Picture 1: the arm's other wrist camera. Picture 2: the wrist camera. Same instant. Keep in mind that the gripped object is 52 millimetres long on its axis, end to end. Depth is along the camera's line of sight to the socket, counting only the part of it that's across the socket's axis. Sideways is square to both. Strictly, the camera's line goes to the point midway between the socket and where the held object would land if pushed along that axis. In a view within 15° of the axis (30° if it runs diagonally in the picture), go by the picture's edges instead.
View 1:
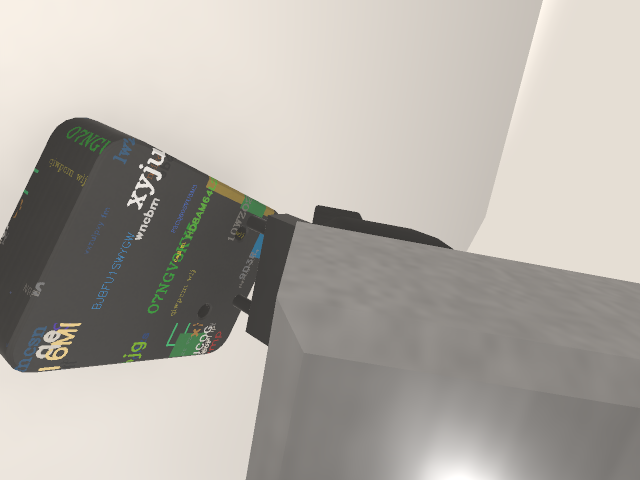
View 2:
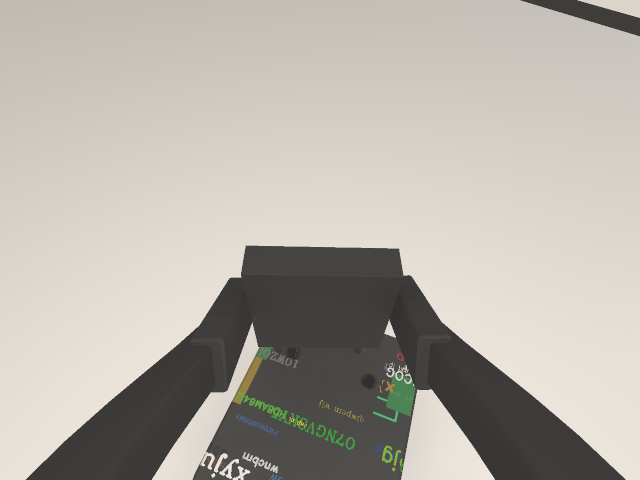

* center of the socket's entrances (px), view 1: x=223, y=272
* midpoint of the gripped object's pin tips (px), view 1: x=243, y=261
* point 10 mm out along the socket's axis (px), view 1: x=245, y=286
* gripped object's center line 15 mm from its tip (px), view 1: x=276, y=278
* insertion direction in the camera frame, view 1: [-0.81, -0.38, 0.45]
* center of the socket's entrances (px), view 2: x=330, y=365
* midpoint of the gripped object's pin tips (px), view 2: x=318, y=348
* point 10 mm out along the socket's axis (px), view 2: x=333, y=352
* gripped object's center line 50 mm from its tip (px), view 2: x=322, y=265
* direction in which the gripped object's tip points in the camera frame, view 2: [-0.02, 0.64, 0.77]
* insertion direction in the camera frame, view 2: [-0.08, 0.67, 0.74]
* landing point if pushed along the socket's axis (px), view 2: x=317, y=351
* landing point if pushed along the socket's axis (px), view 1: x=236, y=258

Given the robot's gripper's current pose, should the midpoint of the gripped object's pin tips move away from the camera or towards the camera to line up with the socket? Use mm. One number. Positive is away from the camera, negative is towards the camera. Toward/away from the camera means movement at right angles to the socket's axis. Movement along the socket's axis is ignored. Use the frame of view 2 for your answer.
-4

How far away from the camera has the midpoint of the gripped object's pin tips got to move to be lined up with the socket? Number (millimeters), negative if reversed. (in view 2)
-4

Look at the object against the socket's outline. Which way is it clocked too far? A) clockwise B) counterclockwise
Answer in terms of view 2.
B

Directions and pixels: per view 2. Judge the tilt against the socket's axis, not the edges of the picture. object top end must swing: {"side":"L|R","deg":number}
{"side":"R","deg":3}

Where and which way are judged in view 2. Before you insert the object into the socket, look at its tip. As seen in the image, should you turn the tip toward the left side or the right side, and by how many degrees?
The left side, 3 degrees

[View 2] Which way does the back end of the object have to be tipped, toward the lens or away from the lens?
Away from the lens

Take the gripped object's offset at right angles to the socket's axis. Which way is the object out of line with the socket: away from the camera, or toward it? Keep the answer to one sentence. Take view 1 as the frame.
It is out of line away from the camera.

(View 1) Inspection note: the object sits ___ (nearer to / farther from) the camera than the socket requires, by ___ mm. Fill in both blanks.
Farther from, 2 mm

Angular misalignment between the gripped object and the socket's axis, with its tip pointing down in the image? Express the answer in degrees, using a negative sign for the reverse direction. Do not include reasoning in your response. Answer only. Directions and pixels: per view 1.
+2

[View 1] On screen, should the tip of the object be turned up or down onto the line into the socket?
up
